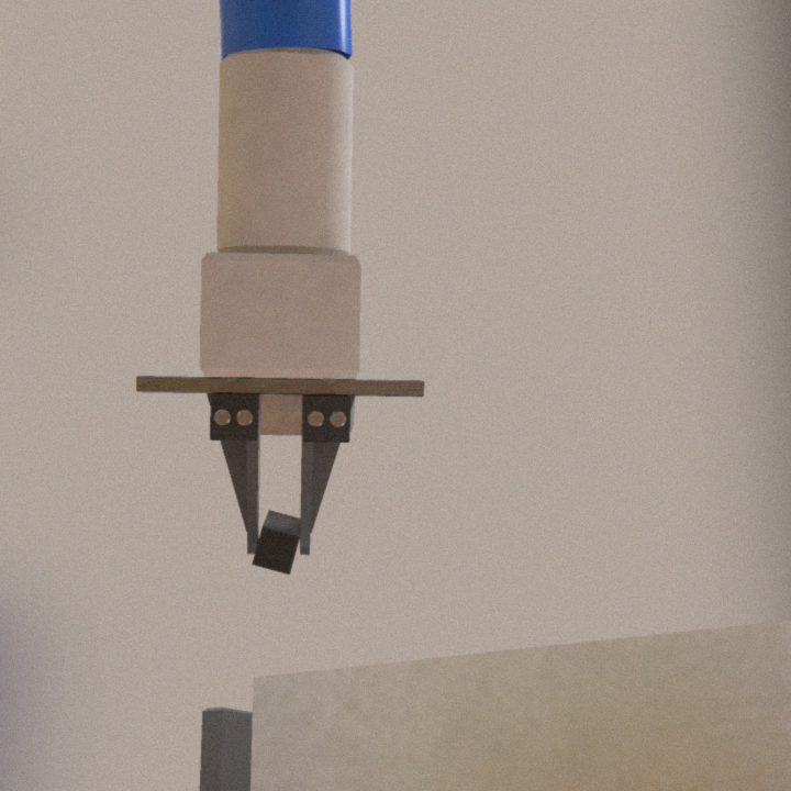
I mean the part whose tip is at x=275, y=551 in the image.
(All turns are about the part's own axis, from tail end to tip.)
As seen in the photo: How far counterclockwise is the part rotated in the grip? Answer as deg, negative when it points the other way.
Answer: -14
